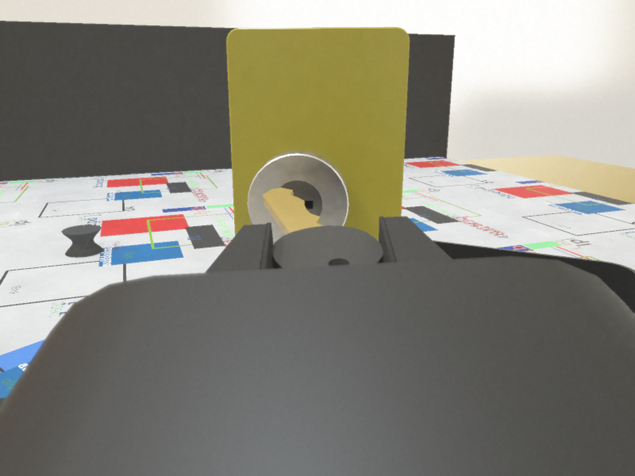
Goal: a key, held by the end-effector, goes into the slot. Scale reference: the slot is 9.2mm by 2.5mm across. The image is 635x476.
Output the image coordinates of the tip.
(276, 192)

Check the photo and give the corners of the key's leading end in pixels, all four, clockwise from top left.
(271, 189), (281, 187), (281, 195), (272, 197)

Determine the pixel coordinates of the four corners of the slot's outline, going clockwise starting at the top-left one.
(282, 200), (312, 200), (312, 208), (282, 208)

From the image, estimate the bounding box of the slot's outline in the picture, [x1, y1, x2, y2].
[282, 200, 312, 208]

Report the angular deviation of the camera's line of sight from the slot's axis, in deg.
14

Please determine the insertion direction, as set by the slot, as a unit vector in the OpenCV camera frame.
[0.05, -0.28, 0.96]

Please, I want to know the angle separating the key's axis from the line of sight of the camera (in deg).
25

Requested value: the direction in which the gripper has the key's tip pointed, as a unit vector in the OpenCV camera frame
[-0.32, -0.40, 0.86]

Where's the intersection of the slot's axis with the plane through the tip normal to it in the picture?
(292, 221)

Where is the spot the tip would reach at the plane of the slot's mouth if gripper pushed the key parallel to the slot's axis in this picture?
(284, 179)

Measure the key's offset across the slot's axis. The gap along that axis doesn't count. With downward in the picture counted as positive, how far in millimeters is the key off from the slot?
-7.8 mm

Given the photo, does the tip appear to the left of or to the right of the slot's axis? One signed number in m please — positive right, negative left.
-0.0040

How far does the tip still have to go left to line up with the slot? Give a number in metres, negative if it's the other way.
-0.0040

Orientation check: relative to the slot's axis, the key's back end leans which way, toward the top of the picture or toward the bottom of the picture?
Down

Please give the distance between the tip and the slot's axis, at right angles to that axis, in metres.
0.0088

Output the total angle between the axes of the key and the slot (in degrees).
23
